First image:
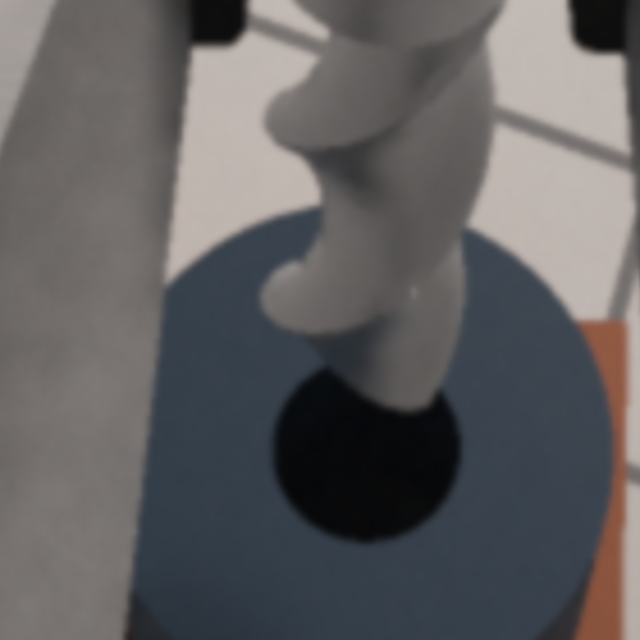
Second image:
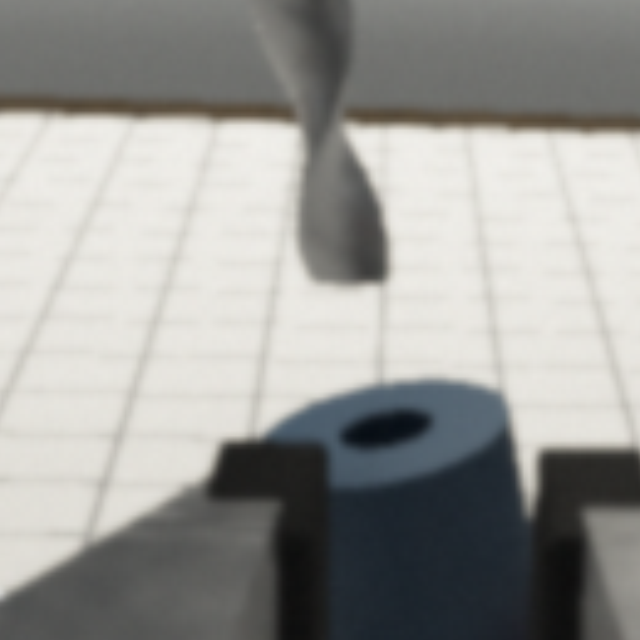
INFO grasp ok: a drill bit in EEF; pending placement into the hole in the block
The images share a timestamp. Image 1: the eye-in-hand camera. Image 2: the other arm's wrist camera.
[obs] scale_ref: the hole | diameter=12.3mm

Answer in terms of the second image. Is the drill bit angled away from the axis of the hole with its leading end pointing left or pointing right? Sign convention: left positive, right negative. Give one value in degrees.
2
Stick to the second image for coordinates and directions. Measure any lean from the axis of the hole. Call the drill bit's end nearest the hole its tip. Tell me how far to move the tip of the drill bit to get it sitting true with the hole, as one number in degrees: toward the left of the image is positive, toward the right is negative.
-2°
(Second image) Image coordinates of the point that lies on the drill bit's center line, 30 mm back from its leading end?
[307, 41]
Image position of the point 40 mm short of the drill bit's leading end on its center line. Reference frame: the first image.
[381, 94]
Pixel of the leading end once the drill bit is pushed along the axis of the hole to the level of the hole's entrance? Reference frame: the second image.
[379, 428]
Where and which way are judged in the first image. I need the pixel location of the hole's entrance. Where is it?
[366, 448]
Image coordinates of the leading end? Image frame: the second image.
[349, 279]
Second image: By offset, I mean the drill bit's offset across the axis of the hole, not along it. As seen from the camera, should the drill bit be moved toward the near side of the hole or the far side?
near
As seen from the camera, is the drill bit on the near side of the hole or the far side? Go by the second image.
far
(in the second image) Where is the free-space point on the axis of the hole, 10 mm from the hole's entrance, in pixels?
[371, 356]
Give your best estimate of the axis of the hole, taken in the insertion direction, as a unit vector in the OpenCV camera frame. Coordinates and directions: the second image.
[0.17, 0.89, 0.43]
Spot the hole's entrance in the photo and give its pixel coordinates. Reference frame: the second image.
[386, 429]
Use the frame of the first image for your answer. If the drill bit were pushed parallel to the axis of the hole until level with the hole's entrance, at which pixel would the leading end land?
[357, 434]
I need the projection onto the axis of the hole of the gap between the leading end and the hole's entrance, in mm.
20 mm
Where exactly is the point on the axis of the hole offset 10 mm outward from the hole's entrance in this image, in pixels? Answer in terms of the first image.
[367, 401]
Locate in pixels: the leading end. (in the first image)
[358, 335]
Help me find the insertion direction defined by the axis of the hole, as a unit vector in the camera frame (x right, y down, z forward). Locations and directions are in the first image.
[-0.04, 0.49, 0.87]
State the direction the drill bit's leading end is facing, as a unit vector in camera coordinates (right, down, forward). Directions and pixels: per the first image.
[-0.06, 0.47, 0.88]
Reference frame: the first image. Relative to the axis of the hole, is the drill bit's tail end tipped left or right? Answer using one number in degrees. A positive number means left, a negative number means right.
-1
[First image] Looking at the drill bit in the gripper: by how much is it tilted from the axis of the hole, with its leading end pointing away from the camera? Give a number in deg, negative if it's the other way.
1
